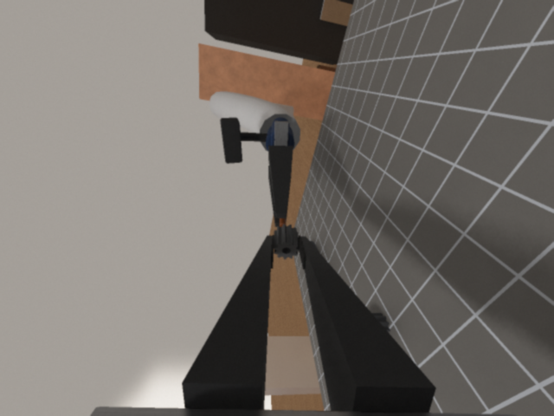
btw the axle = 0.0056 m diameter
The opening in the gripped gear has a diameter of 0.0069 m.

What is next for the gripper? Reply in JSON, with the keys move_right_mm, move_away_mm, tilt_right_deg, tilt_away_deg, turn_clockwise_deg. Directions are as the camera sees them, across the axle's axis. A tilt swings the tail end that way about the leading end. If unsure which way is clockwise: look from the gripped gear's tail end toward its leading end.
{"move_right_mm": -2.4, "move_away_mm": -0.4, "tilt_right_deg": 0, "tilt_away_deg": 0, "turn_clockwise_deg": 0}
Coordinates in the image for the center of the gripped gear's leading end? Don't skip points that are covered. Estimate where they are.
(285, 232)
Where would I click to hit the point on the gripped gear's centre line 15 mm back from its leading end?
(286, 246)
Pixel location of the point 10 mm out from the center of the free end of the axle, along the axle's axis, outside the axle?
(283, 233)
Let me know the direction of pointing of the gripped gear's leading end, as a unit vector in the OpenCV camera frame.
[0.02, -0.59, 0.81]
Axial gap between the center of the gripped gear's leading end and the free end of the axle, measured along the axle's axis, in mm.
8.6 mm
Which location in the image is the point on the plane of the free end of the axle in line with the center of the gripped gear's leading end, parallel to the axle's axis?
(285, 226)
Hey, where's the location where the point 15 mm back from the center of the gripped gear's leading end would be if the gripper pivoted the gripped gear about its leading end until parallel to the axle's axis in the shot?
(286, 246)
